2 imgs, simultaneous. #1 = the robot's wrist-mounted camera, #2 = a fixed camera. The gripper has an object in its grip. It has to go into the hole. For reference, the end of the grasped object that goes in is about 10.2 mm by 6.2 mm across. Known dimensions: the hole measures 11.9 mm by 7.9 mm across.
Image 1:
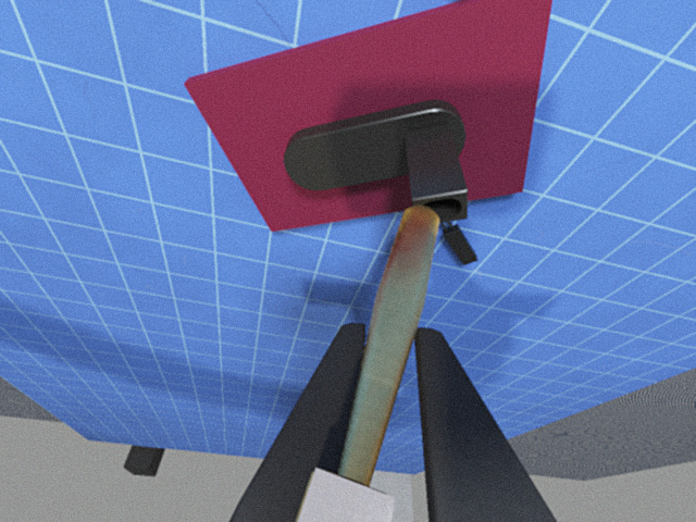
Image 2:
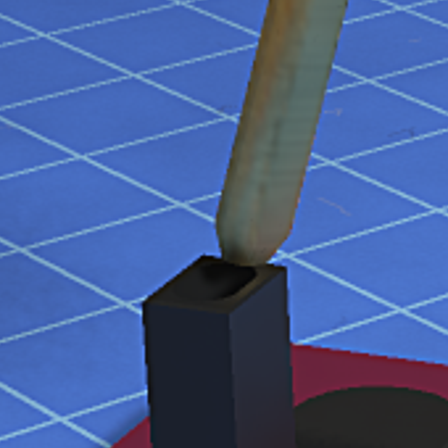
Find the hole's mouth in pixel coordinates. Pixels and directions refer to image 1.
[440, 210]
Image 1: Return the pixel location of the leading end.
[422, 211]
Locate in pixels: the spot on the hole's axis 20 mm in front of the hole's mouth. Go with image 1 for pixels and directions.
[450, 263]
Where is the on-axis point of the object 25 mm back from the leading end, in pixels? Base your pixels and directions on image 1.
[408, 267]
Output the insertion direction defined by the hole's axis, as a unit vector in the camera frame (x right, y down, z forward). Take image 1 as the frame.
[0.05, -0.76, 0.65]
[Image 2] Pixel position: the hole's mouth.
[214, 281]
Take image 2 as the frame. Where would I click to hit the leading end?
[244, 259]
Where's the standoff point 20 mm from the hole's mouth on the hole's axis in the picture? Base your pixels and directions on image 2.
[205, 120]
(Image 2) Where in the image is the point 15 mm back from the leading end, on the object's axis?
[274, 140]
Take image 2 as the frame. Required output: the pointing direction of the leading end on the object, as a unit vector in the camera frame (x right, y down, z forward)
[-0.28, 0.93, 0.22]
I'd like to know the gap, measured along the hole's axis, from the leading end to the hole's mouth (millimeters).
1.0
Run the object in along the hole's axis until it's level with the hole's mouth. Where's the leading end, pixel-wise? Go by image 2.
[245, 267]
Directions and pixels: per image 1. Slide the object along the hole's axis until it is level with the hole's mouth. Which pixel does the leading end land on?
[422, 209]
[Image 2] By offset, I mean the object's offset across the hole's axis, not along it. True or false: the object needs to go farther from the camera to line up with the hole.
False
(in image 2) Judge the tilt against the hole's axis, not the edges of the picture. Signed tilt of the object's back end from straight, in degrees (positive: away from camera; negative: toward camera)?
+5.0°
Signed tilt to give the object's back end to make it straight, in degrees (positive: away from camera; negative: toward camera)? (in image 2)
-5.0°
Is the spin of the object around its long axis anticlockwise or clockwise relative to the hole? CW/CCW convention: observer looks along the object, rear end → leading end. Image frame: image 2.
clockwise
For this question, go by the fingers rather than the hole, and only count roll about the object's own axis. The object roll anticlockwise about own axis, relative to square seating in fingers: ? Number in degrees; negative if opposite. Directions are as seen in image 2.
-2.2
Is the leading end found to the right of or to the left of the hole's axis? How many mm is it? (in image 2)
3.6 mm right
